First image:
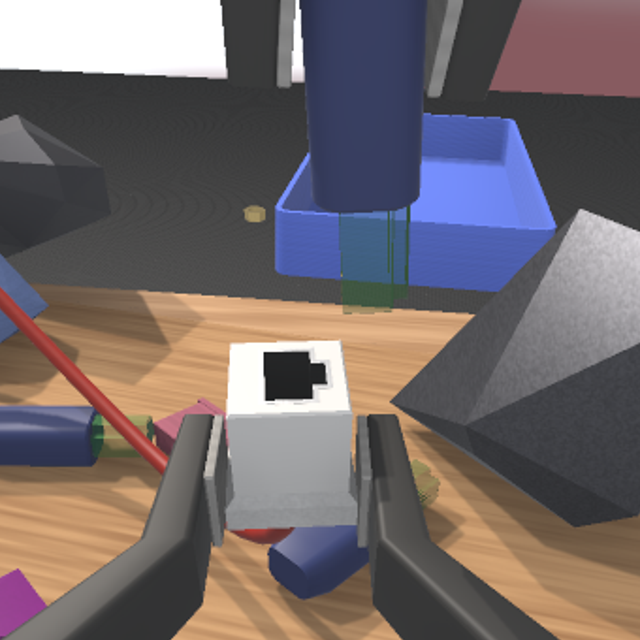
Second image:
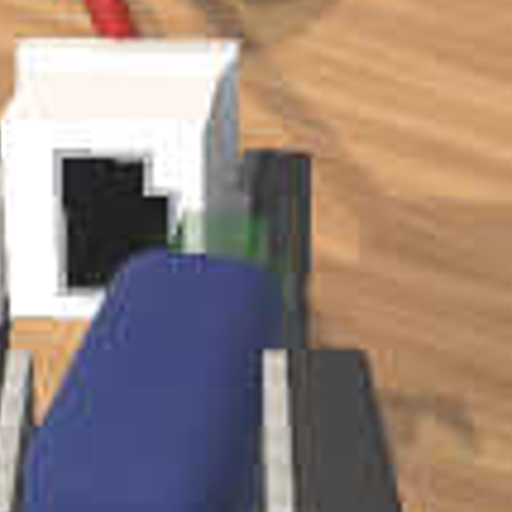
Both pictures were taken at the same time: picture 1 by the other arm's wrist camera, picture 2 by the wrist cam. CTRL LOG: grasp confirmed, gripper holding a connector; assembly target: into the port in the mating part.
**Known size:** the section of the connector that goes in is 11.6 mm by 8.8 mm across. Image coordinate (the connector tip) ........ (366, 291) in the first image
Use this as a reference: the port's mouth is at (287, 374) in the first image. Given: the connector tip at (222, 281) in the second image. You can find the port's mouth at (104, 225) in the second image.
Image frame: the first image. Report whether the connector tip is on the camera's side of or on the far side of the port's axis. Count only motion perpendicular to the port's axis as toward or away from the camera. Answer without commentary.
far side
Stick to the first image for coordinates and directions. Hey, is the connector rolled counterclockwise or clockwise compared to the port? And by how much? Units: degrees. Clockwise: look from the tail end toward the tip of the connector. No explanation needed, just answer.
4 deg clockwise
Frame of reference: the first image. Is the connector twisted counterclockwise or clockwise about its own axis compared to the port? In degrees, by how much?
4 deg clockwise
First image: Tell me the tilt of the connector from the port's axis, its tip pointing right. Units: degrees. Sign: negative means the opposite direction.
4
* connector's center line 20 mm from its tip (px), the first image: (364, 144)
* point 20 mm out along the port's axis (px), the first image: (284, 252)
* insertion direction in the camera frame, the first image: [0.00, 0.75, 0.66]
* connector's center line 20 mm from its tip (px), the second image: (184, 386)
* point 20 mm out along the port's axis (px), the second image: (71, 314)
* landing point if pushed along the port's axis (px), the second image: (232, 222)
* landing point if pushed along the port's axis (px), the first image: (361, 370)
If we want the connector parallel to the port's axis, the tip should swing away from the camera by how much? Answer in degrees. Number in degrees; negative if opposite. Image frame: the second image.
1
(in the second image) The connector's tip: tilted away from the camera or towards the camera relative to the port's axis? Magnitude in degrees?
1 deg towards
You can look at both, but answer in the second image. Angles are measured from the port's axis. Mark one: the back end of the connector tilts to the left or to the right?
left
